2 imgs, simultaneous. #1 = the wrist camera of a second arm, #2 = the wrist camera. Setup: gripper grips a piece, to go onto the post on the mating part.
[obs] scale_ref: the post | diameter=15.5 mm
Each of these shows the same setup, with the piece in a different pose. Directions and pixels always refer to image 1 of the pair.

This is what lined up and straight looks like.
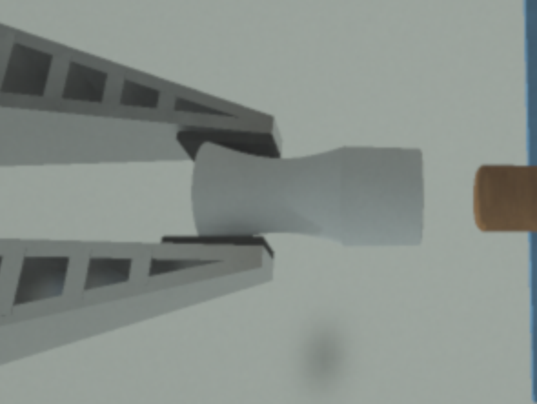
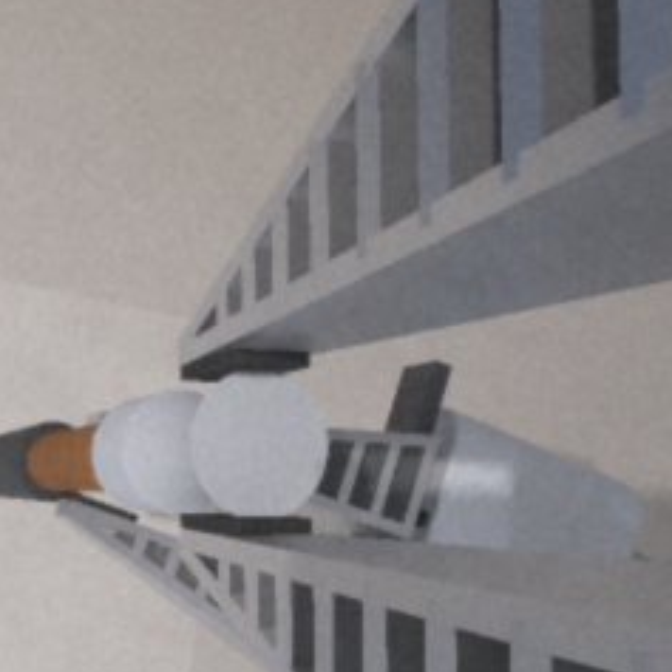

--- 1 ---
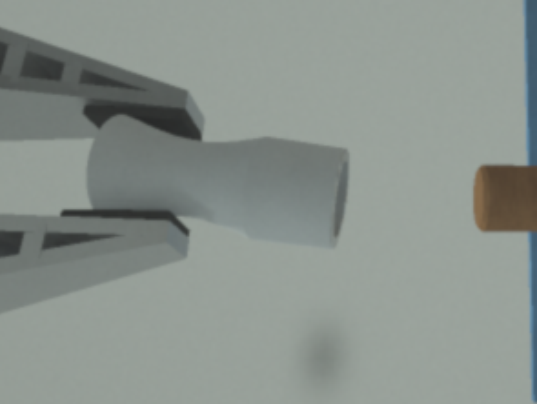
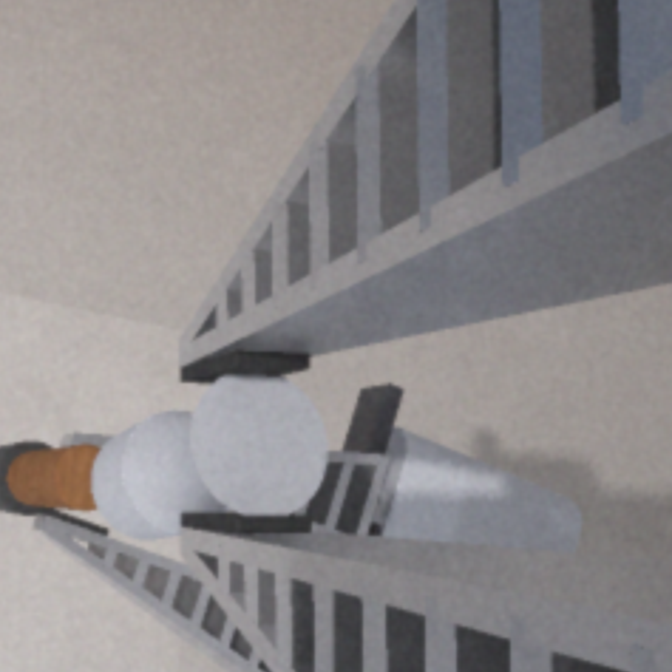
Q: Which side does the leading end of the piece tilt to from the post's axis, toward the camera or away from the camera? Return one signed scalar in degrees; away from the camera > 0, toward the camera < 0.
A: -2.8
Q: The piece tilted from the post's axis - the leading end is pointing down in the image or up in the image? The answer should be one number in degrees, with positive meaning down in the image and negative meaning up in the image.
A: 7.5
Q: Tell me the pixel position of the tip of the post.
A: [478, 198]
